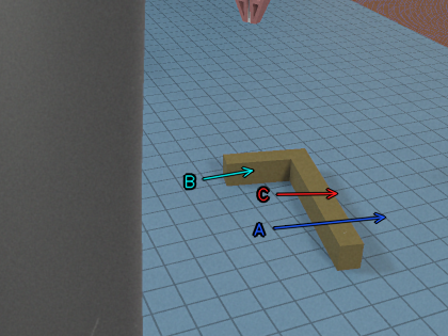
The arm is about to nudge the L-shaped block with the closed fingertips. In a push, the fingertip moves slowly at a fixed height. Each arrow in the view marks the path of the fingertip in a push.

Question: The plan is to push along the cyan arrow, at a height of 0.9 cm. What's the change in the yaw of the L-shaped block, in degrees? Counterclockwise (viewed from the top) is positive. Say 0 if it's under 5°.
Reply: -14

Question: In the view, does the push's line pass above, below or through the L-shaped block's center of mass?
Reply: Above it

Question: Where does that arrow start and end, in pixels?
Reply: From [203, 179] to [252, 170]
